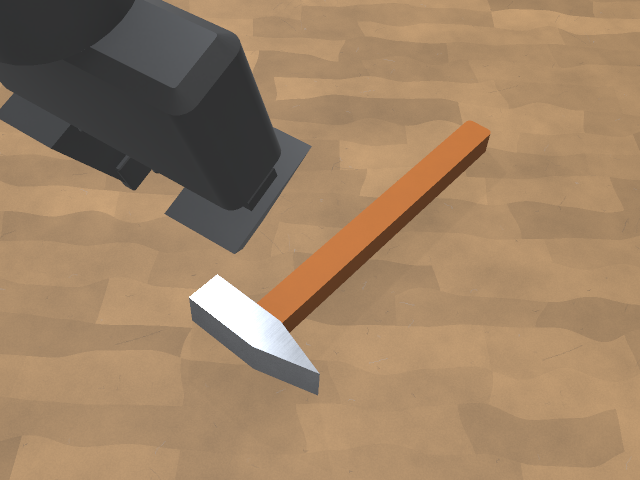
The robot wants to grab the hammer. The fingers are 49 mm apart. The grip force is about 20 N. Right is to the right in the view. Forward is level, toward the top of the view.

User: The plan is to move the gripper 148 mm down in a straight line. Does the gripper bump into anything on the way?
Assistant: Yes
